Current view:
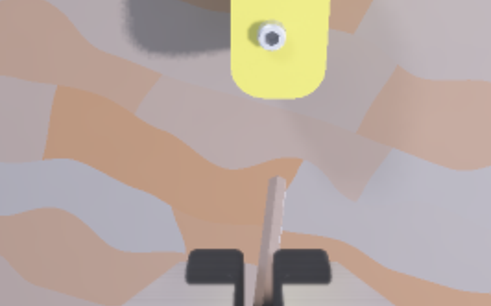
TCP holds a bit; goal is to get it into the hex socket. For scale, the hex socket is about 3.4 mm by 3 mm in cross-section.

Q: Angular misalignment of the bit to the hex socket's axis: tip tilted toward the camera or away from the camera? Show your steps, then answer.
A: Tip at [277, 182]
20 mm back along its center line: [268, 262]
If it were straight, that would be at [279, 255]
The difference has a component of 6.8 px away from the camera
At about 5.78 px/mm, that's 6.8 / 5.78 = 1.2 mm
Its back end leans asin(1.2 / 20) = 3° that way, so its tip points toward the camera
Final answer: toward
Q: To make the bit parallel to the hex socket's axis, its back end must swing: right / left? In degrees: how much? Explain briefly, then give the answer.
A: Tip at [277, 182]
20 mm back along its center line: [268, 262]
If it were straight, that would be at [279, 255]
The difference has a component of 11.5 px left
At about 7.09 px/mm, that's 11.5 / 7.09 = 1.6 mm
Its back end leans asin(1.6 / 20) = 5° that way, so its tip points right
Final answer: 5 deg right
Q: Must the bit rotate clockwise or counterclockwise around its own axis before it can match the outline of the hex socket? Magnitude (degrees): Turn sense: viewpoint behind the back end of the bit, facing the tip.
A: Hard to tell from this view: somewhere between 26 deg clockwise and 5 deg counterclockwise. I'd look again from closer, or from another side.
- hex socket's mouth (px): [271, 38]
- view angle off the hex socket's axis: 23 deg
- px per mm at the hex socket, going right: 4.9
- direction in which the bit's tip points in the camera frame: [0.08, -0.62, 0.78]
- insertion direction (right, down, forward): [0.00, -0.57, 0.82]
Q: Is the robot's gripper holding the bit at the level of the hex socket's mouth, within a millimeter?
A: no
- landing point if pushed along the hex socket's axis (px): [273, 35]
